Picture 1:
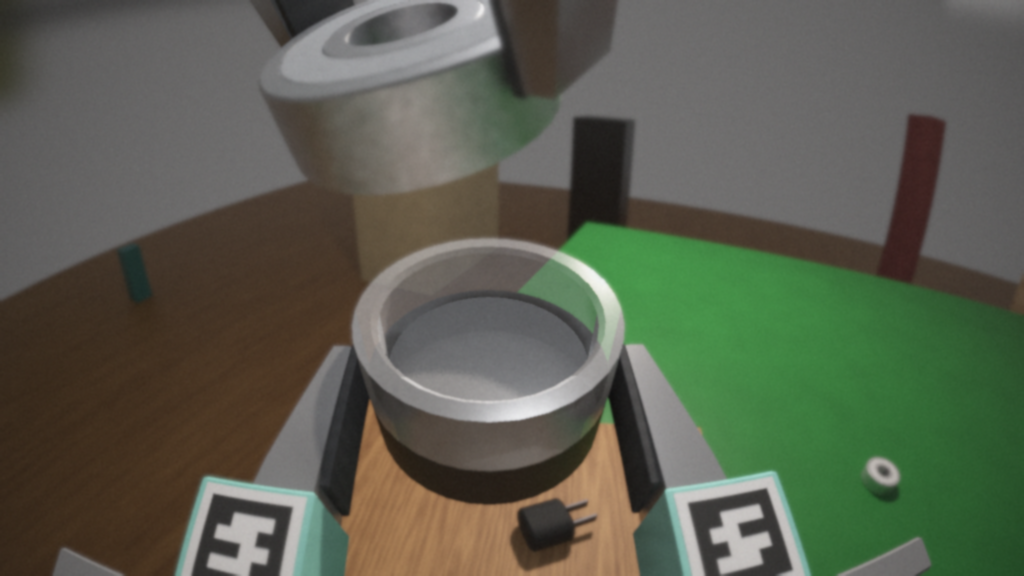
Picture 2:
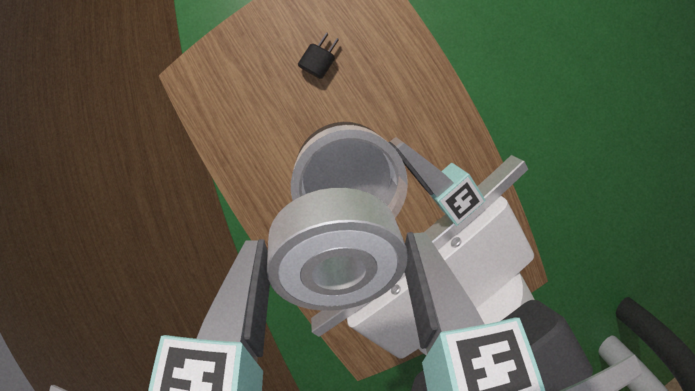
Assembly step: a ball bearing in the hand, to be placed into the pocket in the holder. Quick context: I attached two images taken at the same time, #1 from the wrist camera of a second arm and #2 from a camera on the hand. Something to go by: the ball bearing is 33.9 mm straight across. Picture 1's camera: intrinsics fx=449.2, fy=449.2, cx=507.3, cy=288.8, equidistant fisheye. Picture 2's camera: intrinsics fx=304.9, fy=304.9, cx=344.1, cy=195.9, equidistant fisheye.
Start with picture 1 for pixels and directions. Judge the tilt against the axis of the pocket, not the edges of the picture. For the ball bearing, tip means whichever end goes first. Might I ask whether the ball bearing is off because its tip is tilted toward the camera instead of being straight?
No
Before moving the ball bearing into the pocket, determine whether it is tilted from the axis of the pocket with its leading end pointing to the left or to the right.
Right
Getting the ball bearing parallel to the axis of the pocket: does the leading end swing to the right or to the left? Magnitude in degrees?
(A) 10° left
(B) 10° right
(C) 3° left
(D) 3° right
A
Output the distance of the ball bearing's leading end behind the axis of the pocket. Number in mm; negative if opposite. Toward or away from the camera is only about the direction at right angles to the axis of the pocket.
3.0
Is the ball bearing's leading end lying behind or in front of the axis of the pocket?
Behind
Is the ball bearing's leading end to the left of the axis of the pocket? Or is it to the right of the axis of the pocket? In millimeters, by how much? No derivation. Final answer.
7.9 mm left
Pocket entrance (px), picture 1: [488, 309]
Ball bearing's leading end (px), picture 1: [422, 104]
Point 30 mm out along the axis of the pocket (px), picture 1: [488, 113]
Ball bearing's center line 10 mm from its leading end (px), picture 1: [403, 31]
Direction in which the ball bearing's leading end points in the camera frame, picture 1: [0.12, 0.60, 0.79]
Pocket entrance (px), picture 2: [350, 188]
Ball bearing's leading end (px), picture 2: [333, 240]
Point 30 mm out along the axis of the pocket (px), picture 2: [362, 225]
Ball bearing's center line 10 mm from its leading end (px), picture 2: [338, 269]
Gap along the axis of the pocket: 30.7 mm
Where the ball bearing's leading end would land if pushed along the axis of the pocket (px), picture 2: [328, 198]
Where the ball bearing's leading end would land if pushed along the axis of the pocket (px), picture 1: [436, 299]
